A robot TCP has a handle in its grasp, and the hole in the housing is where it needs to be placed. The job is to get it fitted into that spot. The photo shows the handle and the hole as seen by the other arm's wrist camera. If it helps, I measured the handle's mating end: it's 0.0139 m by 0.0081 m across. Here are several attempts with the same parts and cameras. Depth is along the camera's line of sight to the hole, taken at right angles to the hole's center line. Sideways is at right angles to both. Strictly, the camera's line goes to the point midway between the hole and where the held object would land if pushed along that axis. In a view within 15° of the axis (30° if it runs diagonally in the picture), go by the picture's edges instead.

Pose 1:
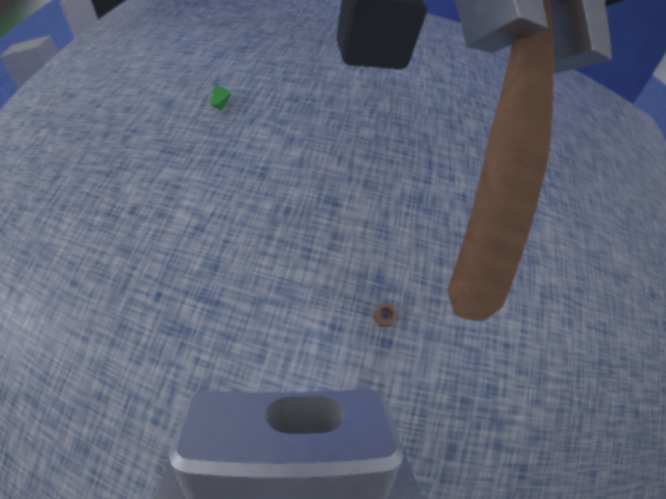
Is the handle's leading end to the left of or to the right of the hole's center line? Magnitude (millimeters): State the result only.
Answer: Right, 31 mm
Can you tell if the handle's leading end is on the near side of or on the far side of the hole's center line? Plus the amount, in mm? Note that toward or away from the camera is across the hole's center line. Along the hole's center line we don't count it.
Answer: Far side, 13 mm
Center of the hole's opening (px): (304,414)
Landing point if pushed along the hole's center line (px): (445,398)
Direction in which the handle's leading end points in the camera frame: [-0.17, 0.93, 0.34]

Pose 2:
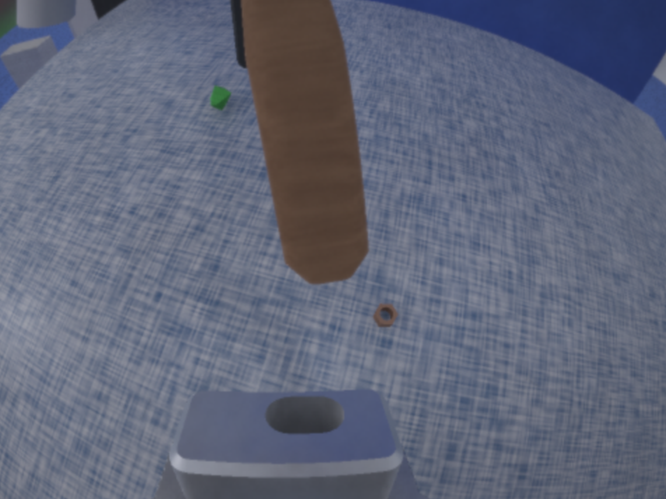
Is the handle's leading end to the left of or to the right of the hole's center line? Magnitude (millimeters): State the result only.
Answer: Right, 4 mm
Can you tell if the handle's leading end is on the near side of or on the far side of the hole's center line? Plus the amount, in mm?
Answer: Near side, 1 mm
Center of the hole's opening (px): (304,414)
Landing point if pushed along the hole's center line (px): (320,418)
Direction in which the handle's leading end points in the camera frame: [0.17, 0.88, 0.44]

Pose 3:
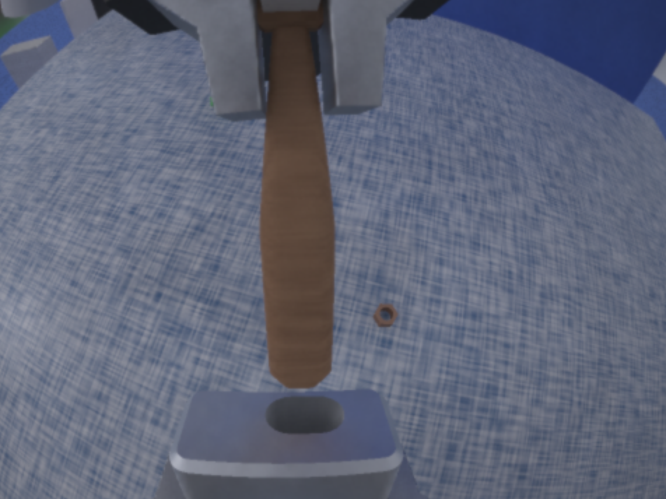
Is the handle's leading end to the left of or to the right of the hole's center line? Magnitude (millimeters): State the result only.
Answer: Left, 1 mm
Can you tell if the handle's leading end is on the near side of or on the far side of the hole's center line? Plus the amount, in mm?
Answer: Far side, 6 mm
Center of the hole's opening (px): (304,414)
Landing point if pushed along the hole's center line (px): (300,395)
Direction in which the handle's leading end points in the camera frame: [0.04, 0.93, 0.36]

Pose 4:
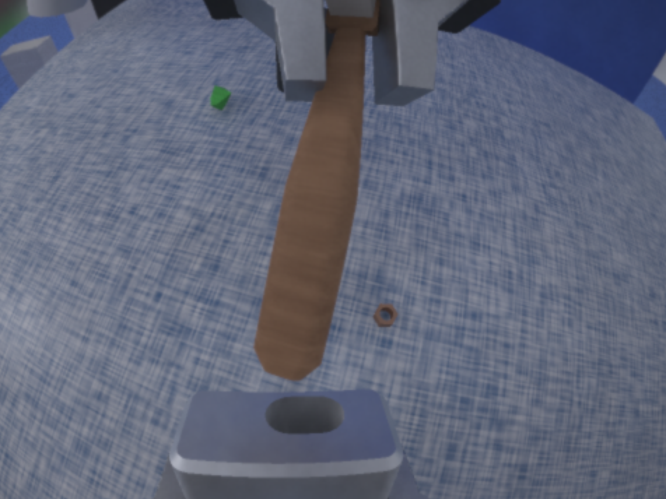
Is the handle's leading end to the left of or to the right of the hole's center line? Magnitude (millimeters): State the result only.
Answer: Left, 5 mm
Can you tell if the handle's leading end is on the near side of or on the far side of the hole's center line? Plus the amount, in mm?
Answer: 0 mm
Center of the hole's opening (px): (304,414)
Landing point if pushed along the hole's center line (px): (284,415)
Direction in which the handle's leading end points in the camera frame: [-0.20, 0.98, 0.09]

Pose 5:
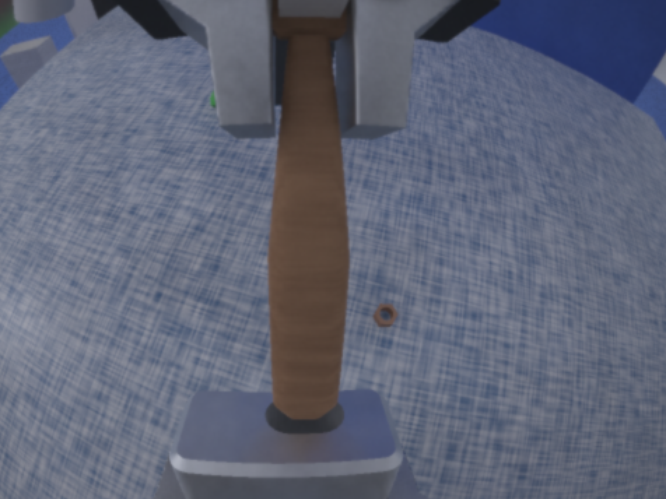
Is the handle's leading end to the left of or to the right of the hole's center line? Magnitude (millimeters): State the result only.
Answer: 0 mm
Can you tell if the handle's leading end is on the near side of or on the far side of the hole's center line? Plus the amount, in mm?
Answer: 0 mm
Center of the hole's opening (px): (304,414)
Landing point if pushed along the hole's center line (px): (304,414)
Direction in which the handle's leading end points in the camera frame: [0.01, 0.93, 0.36]

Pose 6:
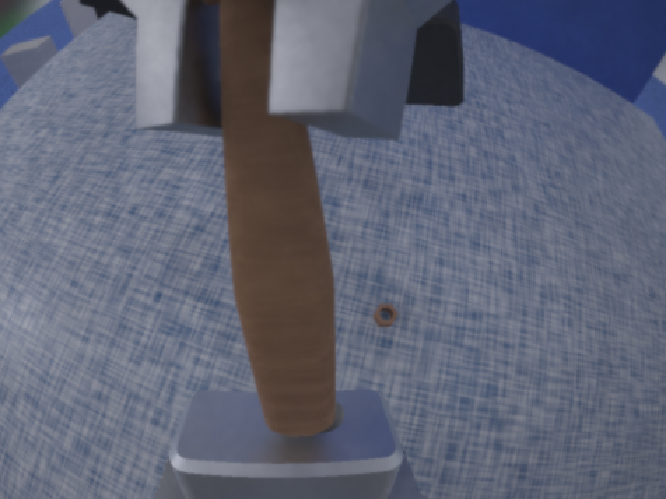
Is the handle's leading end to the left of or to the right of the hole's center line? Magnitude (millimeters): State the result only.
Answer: Left, 1 mm
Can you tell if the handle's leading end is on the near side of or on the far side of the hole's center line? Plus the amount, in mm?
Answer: Near side, 6 mm
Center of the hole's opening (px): (304,414)
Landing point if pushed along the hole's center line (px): (301,432)
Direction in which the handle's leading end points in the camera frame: [0.10, 0.86, 0.51]

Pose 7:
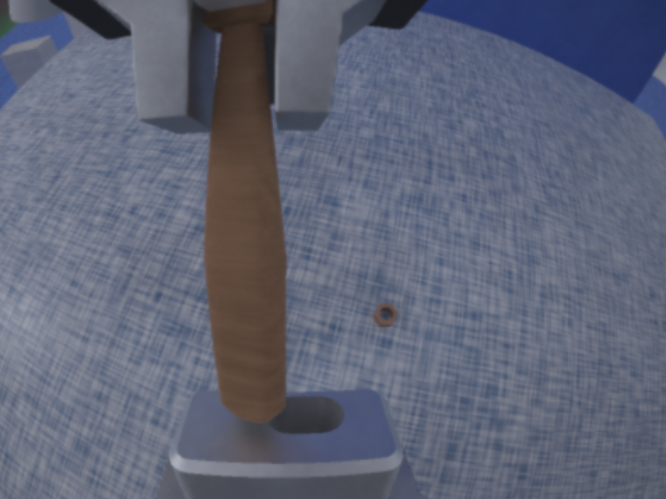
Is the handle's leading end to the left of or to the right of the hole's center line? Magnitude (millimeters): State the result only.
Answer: Left, 11 mm
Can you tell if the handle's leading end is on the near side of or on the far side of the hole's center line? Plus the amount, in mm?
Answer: Near side, 2 mm
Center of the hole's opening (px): (304,414)
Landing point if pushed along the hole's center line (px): (254,420)
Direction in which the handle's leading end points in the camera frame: [0.00, 0.94, 0.35]

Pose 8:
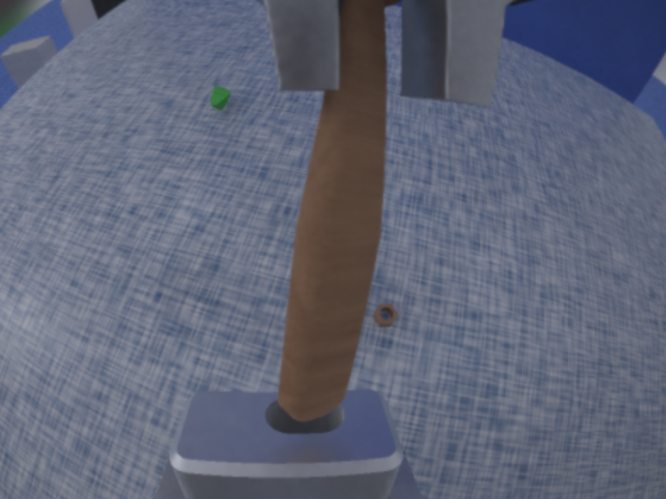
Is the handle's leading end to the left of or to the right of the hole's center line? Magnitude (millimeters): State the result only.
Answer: Right, 1 mm
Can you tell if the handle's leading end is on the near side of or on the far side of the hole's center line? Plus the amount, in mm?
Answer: Near side, 6 mm
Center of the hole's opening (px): (304,414)
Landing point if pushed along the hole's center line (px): (308,432)
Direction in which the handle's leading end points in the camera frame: [-0.09, 0.93, 0.35]
